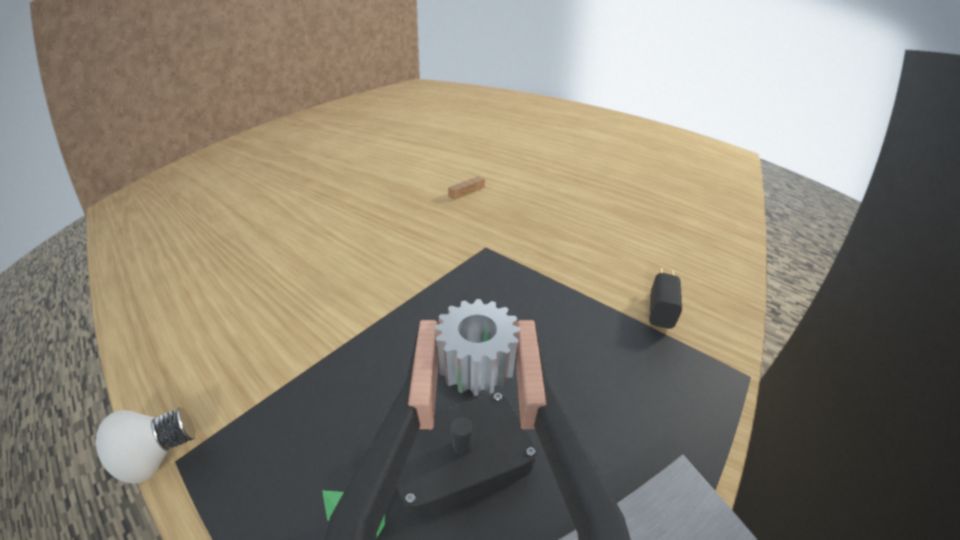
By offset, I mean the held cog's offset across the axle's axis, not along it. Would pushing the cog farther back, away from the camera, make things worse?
No

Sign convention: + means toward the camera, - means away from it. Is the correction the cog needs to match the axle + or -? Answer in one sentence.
The correction is -.

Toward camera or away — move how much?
5.6 mm away from the camera.

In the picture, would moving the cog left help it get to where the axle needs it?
Yes

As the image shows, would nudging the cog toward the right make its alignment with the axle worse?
Yes

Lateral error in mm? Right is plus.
8.0 mm
